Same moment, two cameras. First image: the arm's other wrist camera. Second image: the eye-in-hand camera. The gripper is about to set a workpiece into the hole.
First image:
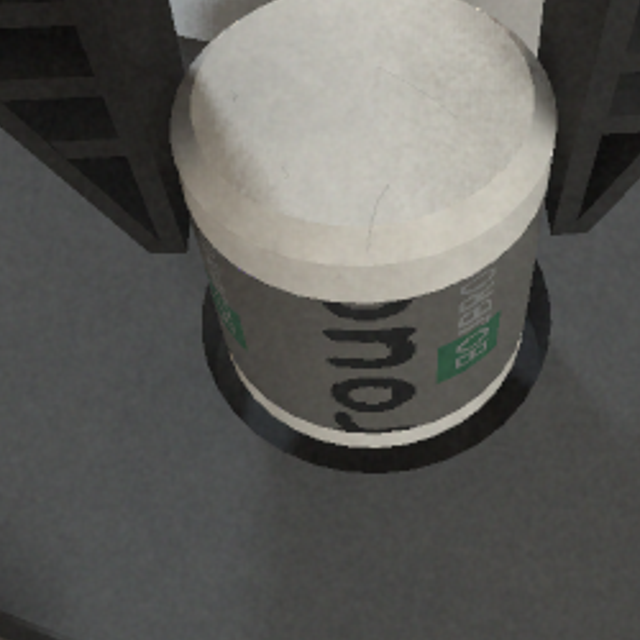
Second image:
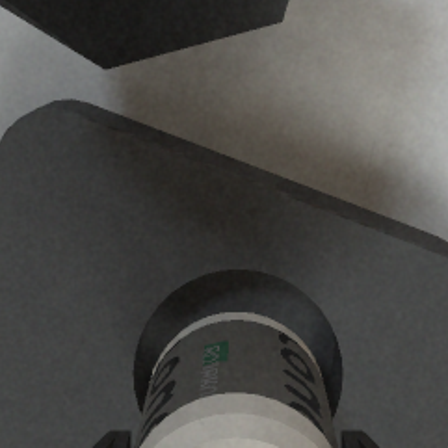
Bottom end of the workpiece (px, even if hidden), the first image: (374, 314)
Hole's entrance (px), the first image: (375, 303)
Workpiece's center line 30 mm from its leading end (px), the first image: (364, 123)
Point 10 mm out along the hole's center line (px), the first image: (373, 251)
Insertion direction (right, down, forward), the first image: [0.02, 0.66, 0.75]
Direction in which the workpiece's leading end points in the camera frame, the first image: [0.02, 0.66, 0.75]
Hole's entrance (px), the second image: (238, 374)
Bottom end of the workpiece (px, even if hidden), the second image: (236, 394)
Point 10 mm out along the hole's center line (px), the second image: (238, 406)
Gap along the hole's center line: 1.9 mm
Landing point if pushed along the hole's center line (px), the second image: (236, 388)
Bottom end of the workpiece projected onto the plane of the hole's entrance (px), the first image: (374, 324)
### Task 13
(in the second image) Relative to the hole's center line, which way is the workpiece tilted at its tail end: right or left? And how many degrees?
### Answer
0°
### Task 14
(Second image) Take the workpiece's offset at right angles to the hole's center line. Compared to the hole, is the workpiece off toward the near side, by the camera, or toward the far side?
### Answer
Toward the far side, 2.5 mm.
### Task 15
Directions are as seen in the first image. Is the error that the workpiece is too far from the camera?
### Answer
No
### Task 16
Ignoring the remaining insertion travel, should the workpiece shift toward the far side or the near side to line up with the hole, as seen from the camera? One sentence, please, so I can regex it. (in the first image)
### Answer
It should shift toward the far side.
